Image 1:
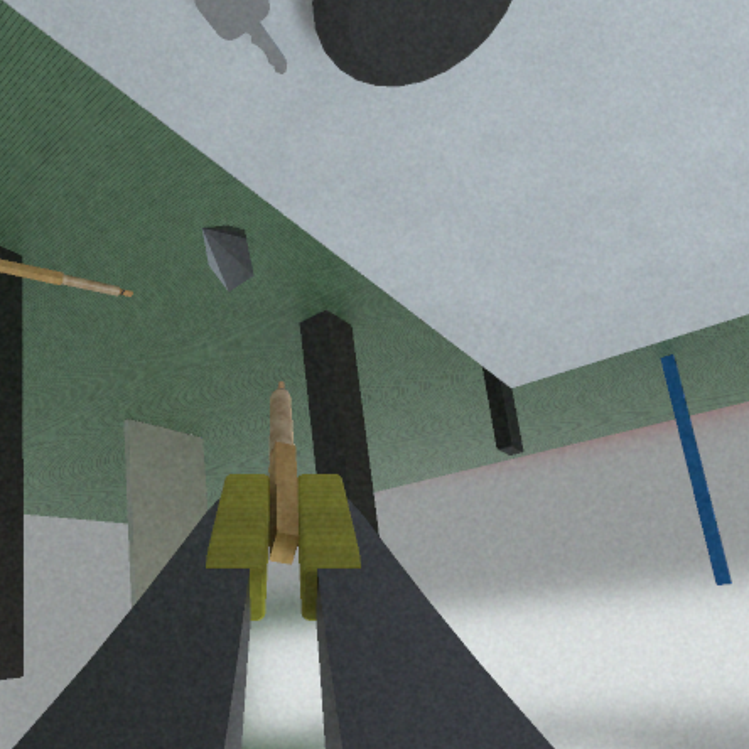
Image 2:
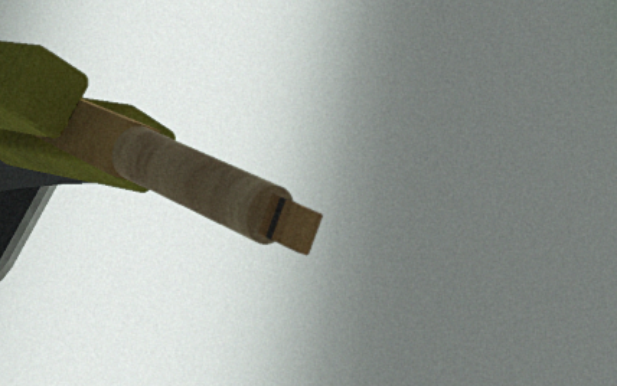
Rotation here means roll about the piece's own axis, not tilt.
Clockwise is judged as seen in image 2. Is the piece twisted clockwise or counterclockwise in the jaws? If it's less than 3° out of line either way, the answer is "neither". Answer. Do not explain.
Counterclockwise
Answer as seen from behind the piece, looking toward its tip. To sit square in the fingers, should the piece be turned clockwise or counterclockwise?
Counterclockwise
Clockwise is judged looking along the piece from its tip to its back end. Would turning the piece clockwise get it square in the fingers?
Yes
